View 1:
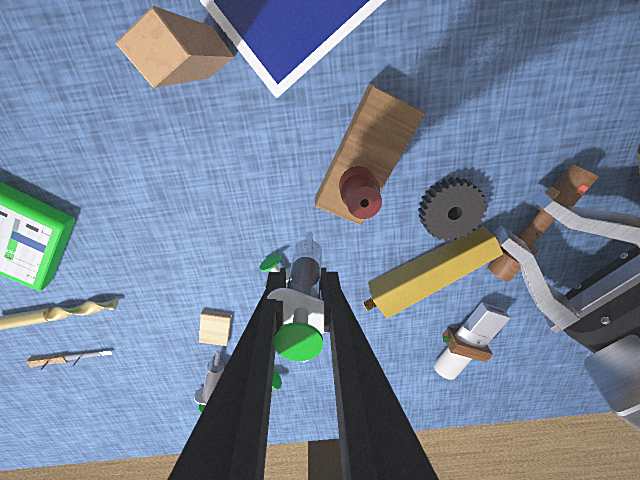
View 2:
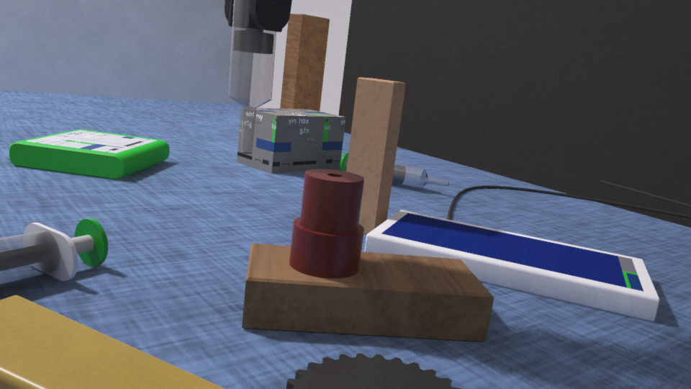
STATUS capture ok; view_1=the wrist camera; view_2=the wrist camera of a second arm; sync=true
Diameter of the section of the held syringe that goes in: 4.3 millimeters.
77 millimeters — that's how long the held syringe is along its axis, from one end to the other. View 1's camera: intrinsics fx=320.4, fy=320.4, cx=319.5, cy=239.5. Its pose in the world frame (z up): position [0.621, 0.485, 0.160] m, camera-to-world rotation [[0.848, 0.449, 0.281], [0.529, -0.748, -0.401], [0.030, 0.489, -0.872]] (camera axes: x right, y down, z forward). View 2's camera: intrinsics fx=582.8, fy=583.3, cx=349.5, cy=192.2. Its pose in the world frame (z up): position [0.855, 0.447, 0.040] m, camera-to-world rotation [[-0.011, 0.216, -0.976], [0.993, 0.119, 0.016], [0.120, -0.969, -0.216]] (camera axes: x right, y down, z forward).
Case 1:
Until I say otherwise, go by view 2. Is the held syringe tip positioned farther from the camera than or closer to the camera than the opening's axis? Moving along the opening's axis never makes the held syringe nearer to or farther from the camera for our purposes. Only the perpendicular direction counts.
Farther

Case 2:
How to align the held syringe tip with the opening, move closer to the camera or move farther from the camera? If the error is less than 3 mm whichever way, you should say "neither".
Closer

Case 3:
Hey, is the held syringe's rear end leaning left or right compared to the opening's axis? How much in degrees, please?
Left, 1 degree

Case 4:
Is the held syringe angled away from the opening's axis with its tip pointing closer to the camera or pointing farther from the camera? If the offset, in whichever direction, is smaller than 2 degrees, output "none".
Closer

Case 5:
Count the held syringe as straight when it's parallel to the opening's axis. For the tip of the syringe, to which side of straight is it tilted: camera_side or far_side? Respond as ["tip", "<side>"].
["tip", "camera_side"]
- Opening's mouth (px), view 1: (364, 203)
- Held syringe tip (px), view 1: (309, 234)
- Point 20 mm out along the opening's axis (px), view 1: (371, 219)
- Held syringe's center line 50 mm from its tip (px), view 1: (303, 292)
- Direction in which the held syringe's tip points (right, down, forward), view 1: [0.02, -0.49, 0.87]
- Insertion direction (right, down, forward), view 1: [-0.03, -0.49, 0.87]
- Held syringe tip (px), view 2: (246, 153)
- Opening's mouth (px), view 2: (334, 175)
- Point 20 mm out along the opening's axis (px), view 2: (342, 110)
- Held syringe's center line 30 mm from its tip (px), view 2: (252, 60)
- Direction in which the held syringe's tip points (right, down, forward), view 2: [-0.09, 0.98, 0.17]
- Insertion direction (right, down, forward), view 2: [-0.12, 0.97, 0.22]
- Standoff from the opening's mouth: 1 mm
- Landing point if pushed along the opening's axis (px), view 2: (246, 155)
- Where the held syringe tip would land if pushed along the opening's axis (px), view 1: (309, 233)

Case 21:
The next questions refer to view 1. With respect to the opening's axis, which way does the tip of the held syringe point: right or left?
Right

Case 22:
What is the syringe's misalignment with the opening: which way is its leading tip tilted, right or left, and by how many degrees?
Right, 3 degrees
